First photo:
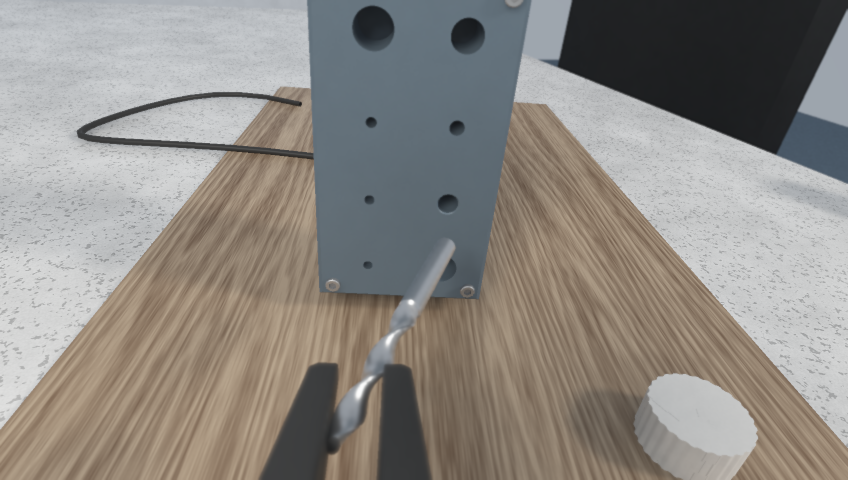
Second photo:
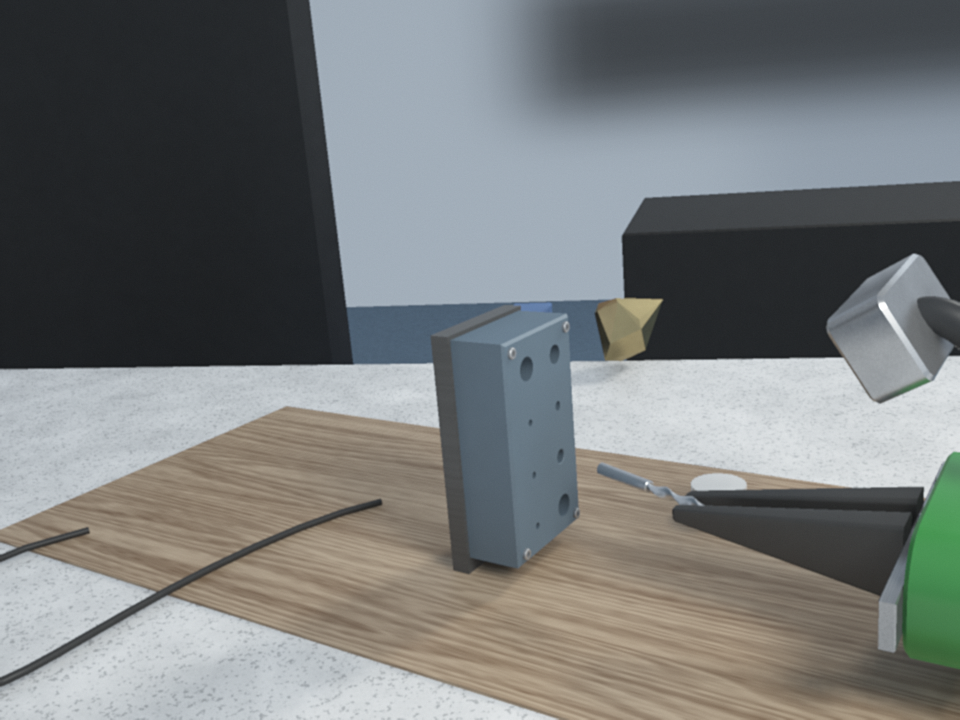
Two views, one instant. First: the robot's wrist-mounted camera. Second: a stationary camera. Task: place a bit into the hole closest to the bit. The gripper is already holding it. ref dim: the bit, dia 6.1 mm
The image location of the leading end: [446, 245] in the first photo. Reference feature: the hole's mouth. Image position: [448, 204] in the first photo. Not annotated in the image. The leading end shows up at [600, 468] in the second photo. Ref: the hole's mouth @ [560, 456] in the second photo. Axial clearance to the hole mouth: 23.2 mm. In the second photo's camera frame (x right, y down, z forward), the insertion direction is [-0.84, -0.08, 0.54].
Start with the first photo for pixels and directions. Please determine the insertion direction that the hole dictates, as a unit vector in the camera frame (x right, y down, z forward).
[-0.02, -0.53, 0.85]

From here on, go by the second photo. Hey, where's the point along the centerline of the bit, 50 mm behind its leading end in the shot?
[676, 497]

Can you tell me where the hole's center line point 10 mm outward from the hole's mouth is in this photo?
[578, 458]

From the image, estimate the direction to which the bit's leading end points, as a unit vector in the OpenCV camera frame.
[-0.60, -0.18, 0.78]

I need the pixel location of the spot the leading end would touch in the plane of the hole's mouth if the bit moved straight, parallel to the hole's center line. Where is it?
[559, 461]

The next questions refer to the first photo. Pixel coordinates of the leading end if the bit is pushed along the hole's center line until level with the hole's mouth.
[441, 209]

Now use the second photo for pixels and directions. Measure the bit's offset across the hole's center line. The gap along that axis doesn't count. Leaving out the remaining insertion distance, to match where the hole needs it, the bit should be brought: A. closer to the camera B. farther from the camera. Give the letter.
B

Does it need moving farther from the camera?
Yes.

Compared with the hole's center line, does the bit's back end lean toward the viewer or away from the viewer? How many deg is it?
Toward, 18.2°

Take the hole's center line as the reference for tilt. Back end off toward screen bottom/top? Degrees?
Toward screen bottom, 8.8°

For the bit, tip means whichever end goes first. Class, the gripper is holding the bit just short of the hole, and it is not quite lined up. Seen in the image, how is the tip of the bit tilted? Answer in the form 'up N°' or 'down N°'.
up 8.8°

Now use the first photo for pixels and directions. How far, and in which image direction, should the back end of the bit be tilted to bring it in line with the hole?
19.7° to the right

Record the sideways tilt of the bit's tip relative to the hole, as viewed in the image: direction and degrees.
Right, 19.7°
